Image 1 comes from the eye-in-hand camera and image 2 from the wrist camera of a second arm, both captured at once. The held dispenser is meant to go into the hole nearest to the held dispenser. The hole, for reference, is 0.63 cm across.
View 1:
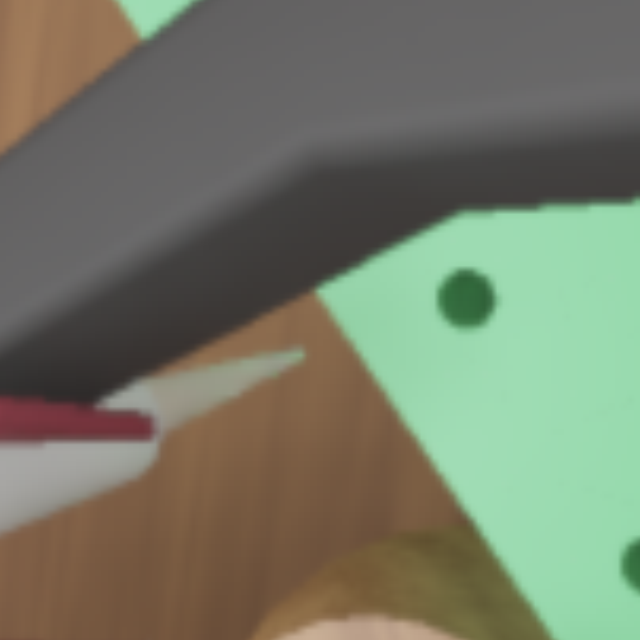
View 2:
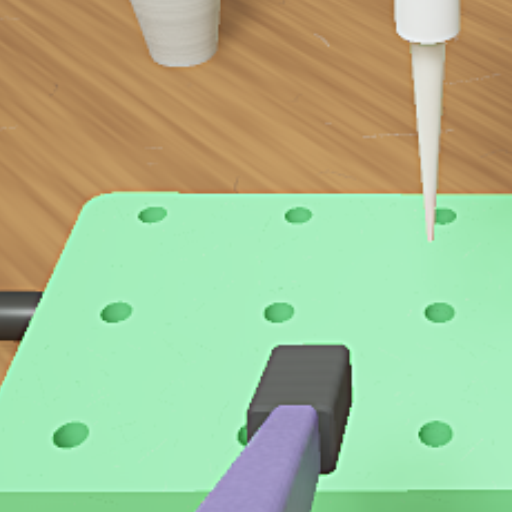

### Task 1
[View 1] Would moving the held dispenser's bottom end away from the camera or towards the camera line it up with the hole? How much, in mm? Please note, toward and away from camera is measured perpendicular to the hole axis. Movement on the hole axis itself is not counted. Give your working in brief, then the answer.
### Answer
View 1: tip at (299, 354), hole at (466, 299)
View 2: tip at (430, 239), hole at (435, 433)
Let g be the gap along the axis, d the offset away from view 1's camera, and s the offset downward in view 1
s ≈ -0.5 mm
In view 1 it looks 14.8 mm out along the axis: 0.33 g + 0.94 d = 14.8
In view 2 it looks 30.4 mm out along the axis: 0.68 g - 0.7 d - 0.22 s = 30.4
Solving: g = 44.6 mm, d = 0.1 mm
Final answer: 0.1 mm towards
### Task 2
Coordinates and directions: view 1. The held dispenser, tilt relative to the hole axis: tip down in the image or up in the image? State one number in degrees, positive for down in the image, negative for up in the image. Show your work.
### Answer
Tip at (299, 354)
50 mm back along its center line: (32, 450)
If it were straight, that would be at (32, 450)
The difference has a component of 0.0 px down in the image
At about 14.32 px/mm, that's 0.0 / 14.32 = 0.0 mm
Its back end leans asin(0.0 / 50) = 0° that way
Final answer: 0
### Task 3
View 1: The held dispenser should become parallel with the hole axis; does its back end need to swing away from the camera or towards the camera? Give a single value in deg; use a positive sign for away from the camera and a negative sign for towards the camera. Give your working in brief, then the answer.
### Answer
Tip at (299, 354)
50 mm back along its center line: (32, 450)
If it were straight, that would be at (32, 450)
The difference has a component of 0.0 px towards the camera
At about 12.39 px/mm, that's 0.0 / 12.39 = 0.0 mm
Its back end leans asin(0.0 / 50) = 0° that way
Final answer: 0
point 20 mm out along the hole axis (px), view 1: (400, 323)
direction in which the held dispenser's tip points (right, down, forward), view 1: [0.52, -0.20, 0.83]
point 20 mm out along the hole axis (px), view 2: (435, 352)
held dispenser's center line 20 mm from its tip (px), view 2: (429, 135)
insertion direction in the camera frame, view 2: [-0.03, 0.84, 0.55]
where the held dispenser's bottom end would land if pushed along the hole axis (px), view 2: (432, 433)
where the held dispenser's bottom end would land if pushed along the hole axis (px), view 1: (463, 294)
